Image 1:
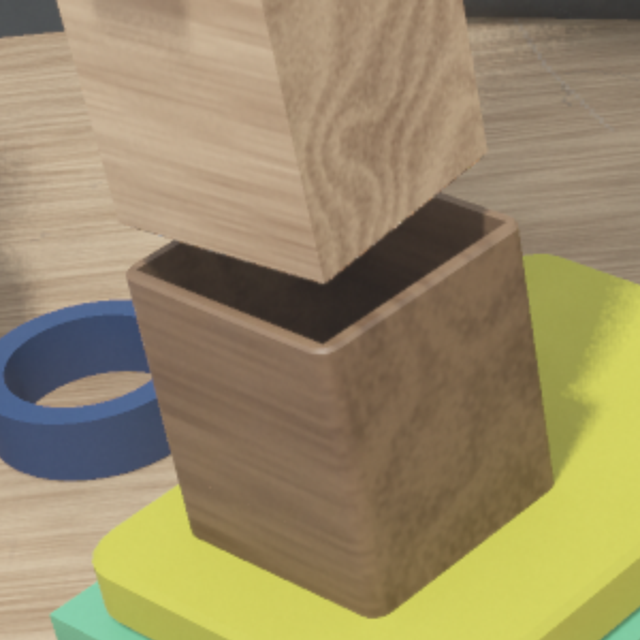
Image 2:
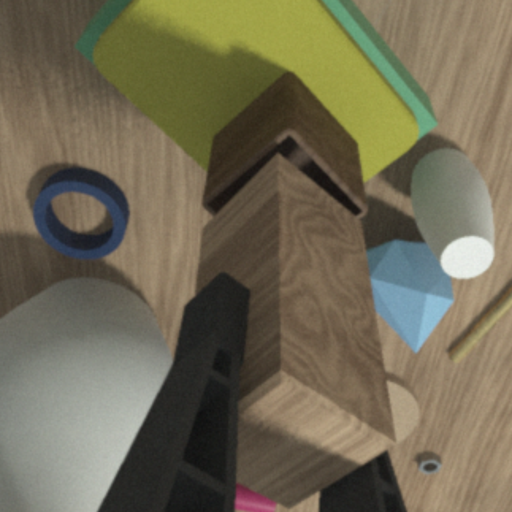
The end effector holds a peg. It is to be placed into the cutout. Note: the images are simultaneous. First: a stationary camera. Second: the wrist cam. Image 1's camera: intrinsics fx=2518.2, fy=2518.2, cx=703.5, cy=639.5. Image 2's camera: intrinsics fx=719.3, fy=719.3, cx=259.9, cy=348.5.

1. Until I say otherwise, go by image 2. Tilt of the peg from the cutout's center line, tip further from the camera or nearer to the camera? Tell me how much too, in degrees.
nearer, 1°
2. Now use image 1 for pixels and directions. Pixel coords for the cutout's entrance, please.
(322, 245)
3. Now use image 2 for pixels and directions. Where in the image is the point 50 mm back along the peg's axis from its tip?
(284, 369)
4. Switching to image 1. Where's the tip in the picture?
(307, 197)
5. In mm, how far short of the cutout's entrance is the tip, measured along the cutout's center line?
5.4 mm
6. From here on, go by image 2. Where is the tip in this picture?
(281, 221)
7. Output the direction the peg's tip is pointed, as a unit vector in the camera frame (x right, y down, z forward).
[0.01, -0.69, 0.72]
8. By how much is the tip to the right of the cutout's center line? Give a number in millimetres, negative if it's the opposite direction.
-0.7
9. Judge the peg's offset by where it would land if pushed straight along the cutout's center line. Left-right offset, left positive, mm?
0.7 mm
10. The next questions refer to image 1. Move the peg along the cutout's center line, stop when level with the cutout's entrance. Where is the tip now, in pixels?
(316, 243)
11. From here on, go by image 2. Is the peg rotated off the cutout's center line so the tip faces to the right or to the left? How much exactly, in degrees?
left, 1°
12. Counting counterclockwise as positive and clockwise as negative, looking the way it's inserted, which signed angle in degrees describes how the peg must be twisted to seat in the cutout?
-5°
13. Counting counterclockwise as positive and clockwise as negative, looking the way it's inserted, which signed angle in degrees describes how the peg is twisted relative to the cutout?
5°
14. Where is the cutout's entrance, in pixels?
(284, 207)
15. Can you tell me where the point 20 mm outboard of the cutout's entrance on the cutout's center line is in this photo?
(284, 255)
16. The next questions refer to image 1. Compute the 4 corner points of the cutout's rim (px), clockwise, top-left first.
(135, 269), (321, 157), (507, 222), (322, 344)
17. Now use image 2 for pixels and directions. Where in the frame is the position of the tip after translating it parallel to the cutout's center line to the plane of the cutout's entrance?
(281, 209)
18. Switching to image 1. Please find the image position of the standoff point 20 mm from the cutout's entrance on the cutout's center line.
(287, 70)
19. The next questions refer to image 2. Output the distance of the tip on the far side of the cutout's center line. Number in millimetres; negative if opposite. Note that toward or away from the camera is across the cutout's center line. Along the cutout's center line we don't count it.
0.6
